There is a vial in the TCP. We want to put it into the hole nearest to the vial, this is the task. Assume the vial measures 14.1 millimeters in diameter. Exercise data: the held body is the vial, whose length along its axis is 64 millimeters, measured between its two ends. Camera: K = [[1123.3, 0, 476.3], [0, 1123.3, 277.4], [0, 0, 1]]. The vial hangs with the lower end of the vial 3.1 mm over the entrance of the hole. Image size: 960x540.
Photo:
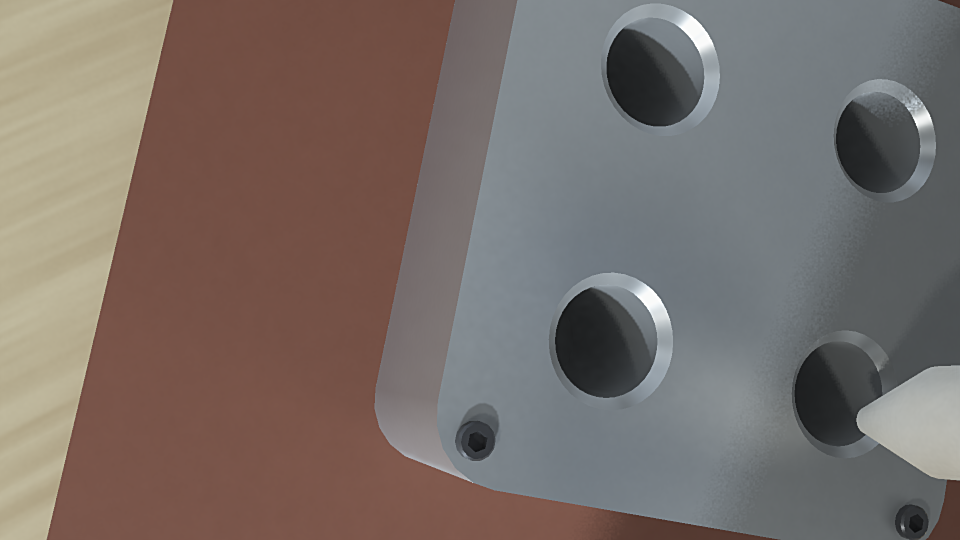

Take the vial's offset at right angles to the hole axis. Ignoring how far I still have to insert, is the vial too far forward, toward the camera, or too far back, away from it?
It's too far back.

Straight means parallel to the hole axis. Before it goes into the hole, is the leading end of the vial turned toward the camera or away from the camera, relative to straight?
toward

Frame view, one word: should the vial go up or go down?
up

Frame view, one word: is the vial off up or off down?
down
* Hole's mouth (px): (845,394)
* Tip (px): (866,420)
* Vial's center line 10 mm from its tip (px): (924,421)
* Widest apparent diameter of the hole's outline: 106 px
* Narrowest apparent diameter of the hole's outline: 88 px
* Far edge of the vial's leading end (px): (875,421)
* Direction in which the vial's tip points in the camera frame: [-0.44, 0.09, 0.89]
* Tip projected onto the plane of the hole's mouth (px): (851,418)
